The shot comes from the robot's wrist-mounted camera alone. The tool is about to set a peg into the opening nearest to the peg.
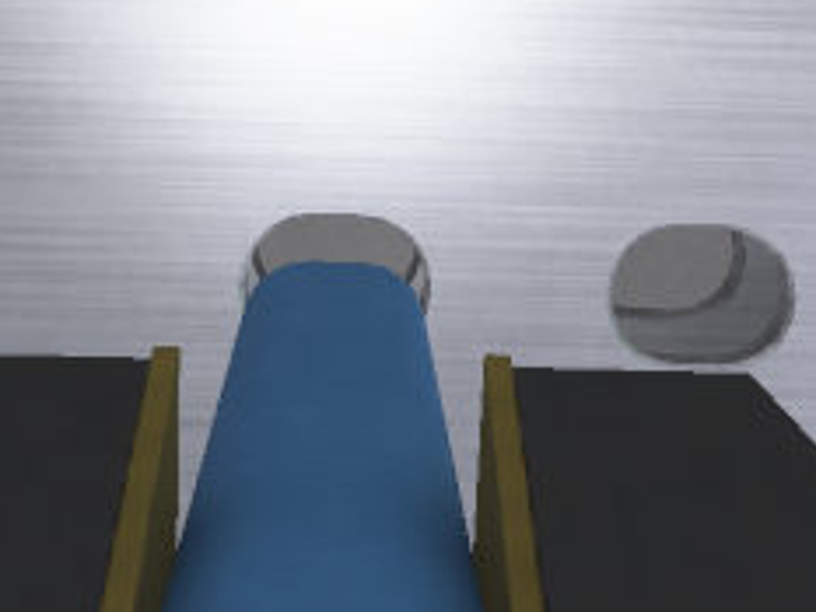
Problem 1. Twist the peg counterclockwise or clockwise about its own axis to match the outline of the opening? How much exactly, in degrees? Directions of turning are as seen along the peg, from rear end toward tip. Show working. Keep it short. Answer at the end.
Across its tip, its midline runs from [255, 323] to [410, 327]
Matched to the opening, that would run from [255, 323] to [410, 327]
So it's rolled about 0°
So: 0°
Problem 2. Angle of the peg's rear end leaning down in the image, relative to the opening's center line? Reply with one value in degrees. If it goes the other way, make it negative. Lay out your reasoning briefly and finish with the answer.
Tip at [333, 325]
30 mm back along its center line: [328, 480]
If it were straight, that would be at [328, 480]
The difference has a component of 0.0 px up in the image
At about 28.03 px/mm, that's 0.0 / 28.03 = 0.0 mm
Its rear end leans asin(0.0 / 30) = 0° that way
So: 0
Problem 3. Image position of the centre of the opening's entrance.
[335, 287]
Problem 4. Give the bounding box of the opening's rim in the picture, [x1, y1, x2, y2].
[245, 218, 424, 356]
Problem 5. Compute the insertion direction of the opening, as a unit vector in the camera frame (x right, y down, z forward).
[-0.04, 0.02, 1.00]
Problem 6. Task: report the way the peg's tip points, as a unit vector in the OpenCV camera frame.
[-0.04, 0.02, 1.00]
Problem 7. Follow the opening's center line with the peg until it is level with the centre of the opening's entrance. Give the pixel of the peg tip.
[334, 283]
